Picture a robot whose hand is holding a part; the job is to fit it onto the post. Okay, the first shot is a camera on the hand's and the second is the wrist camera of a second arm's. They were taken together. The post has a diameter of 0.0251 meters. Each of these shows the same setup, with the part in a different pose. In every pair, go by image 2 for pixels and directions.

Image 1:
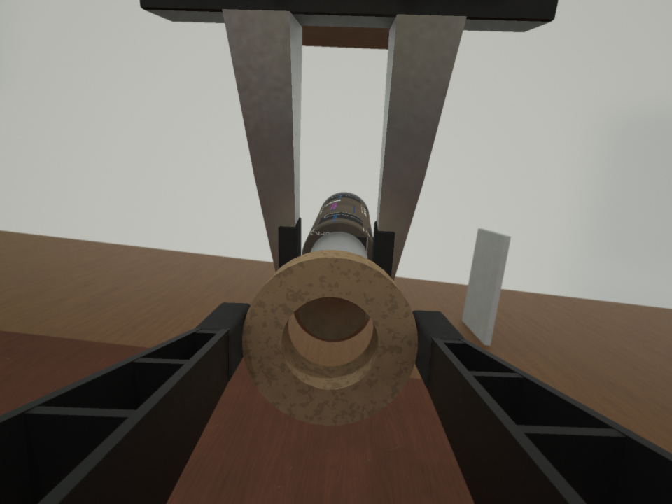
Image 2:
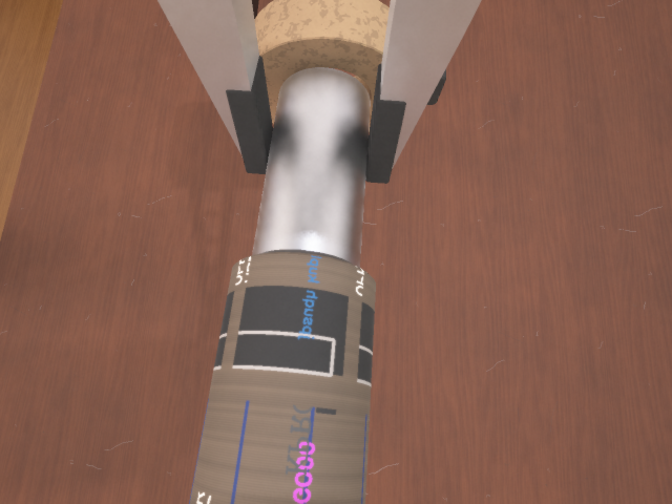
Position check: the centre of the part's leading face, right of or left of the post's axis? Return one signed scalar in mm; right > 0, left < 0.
0

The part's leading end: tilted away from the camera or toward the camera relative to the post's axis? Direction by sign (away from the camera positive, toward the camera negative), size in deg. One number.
8.1

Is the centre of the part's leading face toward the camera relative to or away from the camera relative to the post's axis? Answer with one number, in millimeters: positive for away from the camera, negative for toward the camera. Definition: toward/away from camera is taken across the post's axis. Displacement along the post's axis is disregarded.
4
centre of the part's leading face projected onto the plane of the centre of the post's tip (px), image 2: [325, 107]

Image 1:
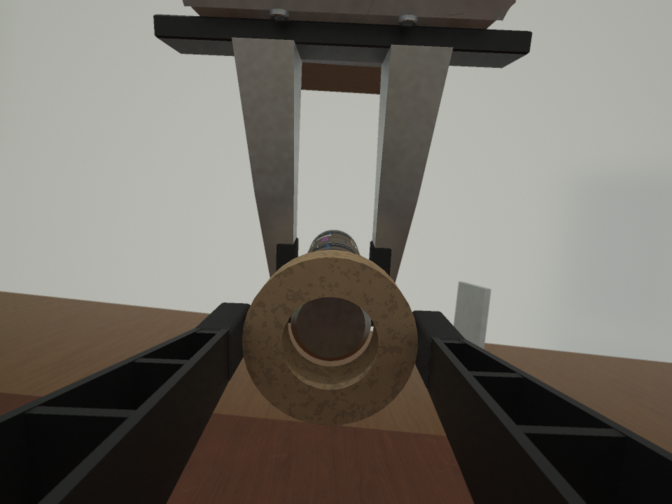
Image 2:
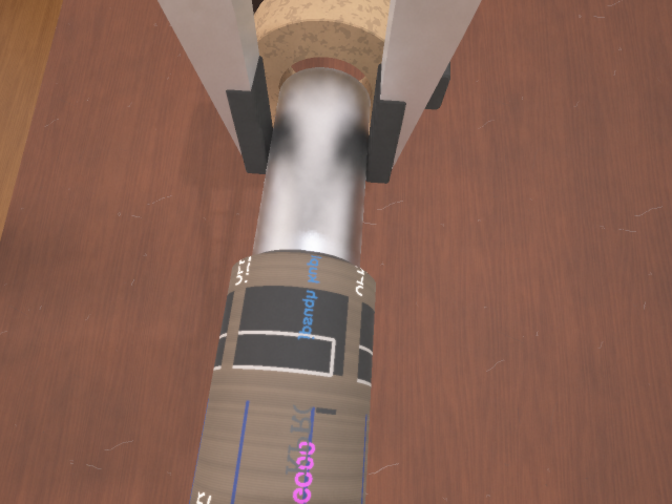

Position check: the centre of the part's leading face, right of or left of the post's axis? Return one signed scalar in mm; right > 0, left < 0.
0

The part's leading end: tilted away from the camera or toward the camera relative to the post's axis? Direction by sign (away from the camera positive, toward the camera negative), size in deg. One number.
0.0

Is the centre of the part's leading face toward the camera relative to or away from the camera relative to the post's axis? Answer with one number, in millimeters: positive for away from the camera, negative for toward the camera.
0
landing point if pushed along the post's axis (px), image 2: [325, 97]

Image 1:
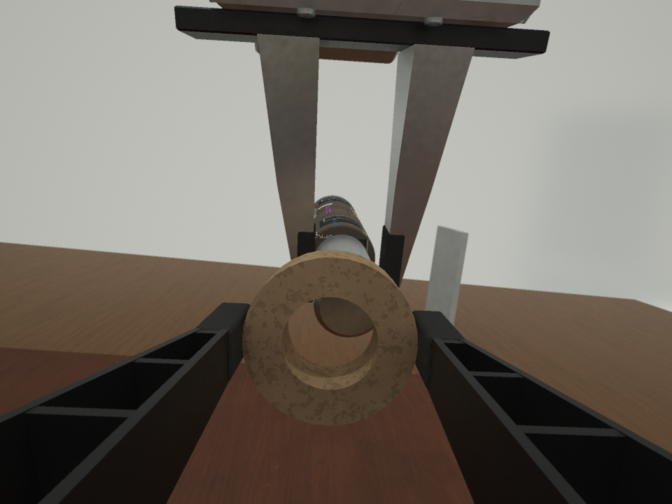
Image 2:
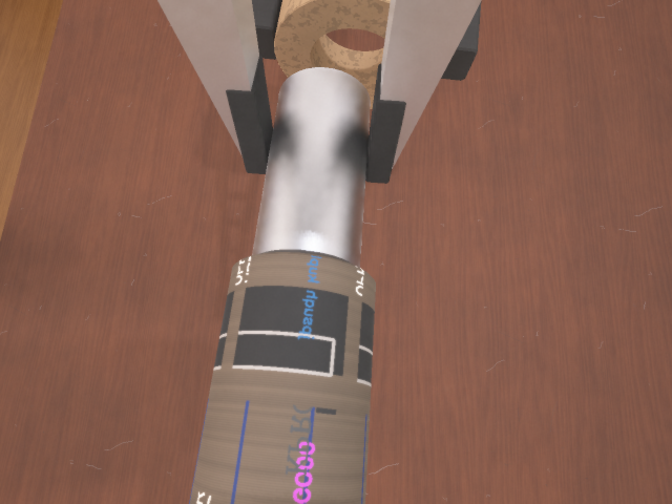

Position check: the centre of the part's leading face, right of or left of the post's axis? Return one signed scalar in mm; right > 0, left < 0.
7

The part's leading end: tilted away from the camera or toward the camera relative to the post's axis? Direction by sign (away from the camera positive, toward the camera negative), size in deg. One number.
8.4
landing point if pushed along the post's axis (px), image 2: [351, 99]

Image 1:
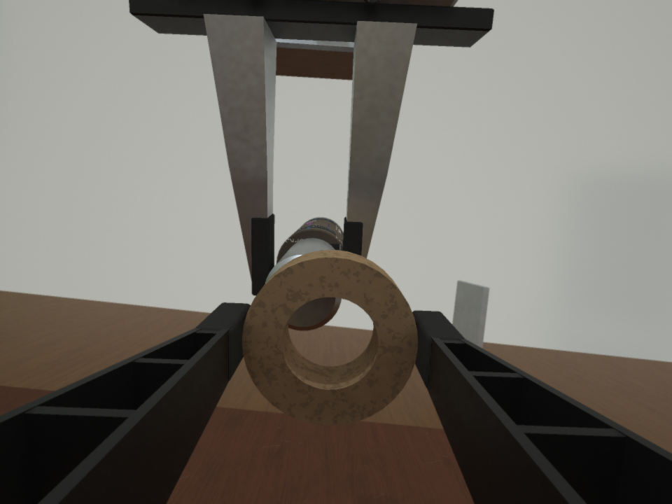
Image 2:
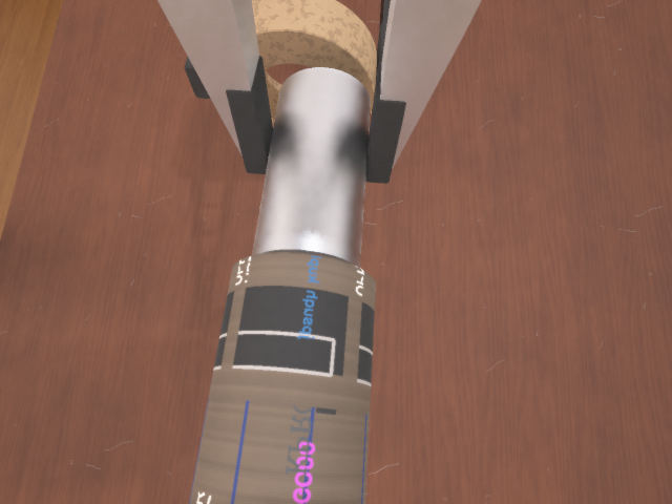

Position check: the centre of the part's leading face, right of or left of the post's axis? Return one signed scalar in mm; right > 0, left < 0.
-8

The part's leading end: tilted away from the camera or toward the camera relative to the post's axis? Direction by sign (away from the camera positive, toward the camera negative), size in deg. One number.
0.0

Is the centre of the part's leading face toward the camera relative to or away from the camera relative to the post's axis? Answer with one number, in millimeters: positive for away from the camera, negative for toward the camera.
9
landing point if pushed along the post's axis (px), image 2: [293, 114]

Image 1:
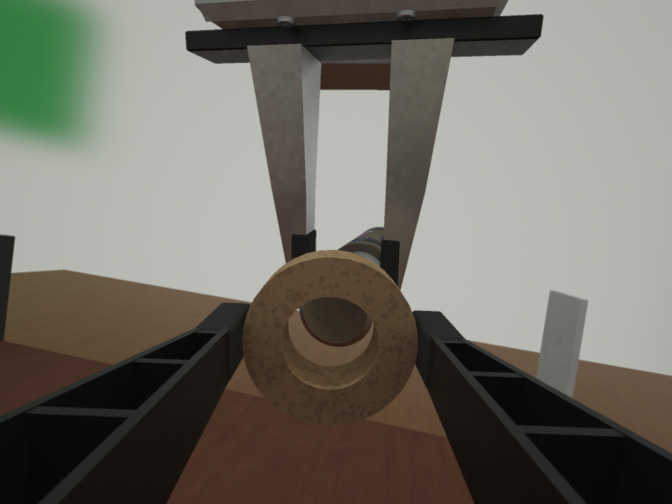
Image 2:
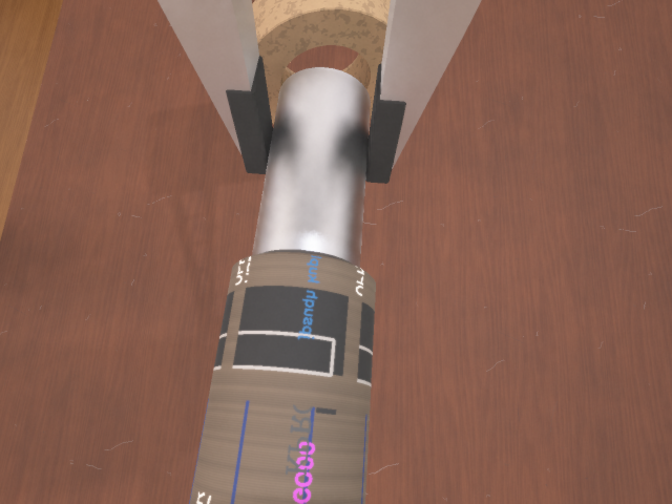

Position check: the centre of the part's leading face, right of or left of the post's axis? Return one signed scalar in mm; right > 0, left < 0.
0

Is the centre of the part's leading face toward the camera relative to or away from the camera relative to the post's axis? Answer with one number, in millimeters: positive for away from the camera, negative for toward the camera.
2
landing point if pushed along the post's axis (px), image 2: [323, 102]
